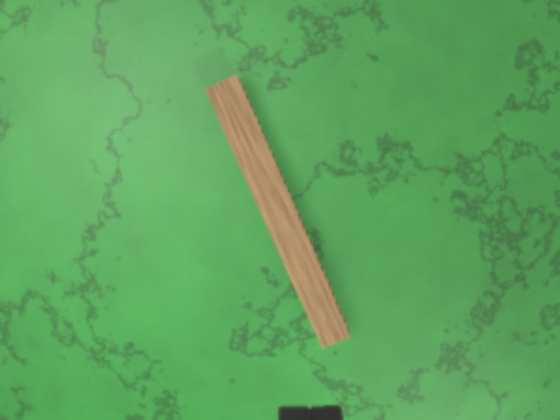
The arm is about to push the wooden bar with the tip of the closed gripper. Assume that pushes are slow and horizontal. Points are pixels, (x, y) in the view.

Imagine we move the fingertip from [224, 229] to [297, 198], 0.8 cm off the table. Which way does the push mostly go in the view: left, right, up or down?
right

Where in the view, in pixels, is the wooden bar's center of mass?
[282, 217]

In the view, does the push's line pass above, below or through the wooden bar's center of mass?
Above it

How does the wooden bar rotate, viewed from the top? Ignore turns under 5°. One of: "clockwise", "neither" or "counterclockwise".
clockwise
